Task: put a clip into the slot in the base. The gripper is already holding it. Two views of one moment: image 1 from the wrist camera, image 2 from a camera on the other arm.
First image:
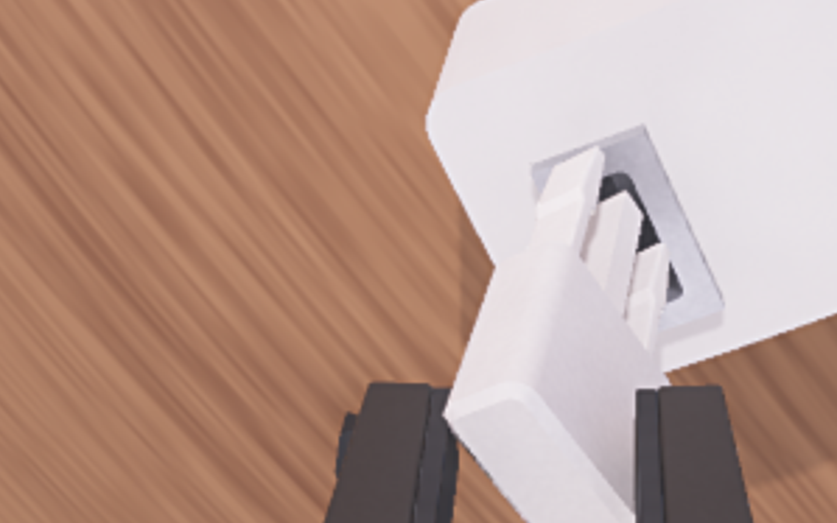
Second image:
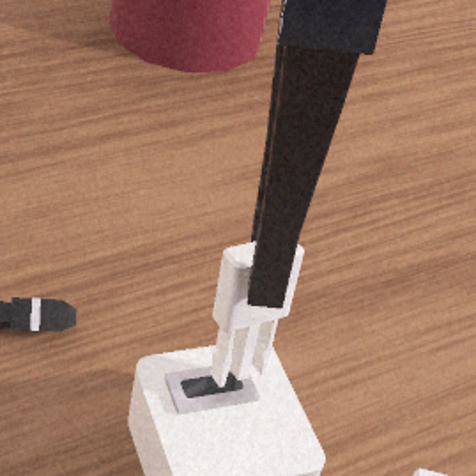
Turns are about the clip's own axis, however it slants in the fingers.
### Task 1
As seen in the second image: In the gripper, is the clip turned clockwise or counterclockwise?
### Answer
Counterclockwise

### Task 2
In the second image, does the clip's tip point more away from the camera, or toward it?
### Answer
Away
